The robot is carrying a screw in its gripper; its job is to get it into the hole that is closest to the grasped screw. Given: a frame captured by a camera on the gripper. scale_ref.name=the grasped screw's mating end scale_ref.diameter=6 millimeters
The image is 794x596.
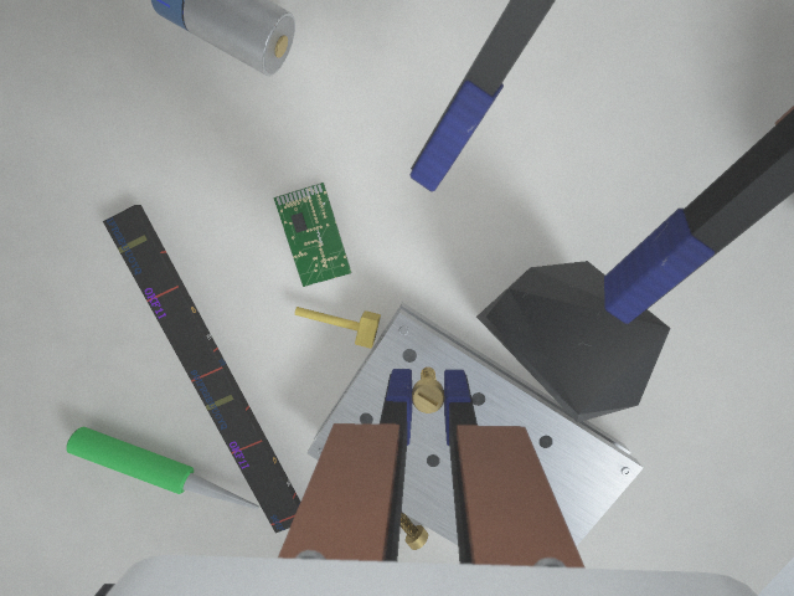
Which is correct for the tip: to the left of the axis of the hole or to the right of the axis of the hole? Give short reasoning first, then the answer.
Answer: Tip at [428, 373], hole at [409, 355]
Gap along the axis ≈ 21.0 mm
Pushed straight in, it lands at [428, 356]
Its miss has a component of 18.5 px to the right
Scale that way ≈ 2.29 px/mm
Offset = 18.5 / 2.29 = 8.1 mm
=> Right
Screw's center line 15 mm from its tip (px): [428, 388]
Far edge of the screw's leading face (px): [427, 380]
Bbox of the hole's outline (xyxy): [402, 348, 416, 362]
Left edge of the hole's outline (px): [402, 355]
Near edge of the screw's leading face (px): [428, 366]
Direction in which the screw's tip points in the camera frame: [0.06, -0.20, 0.98]
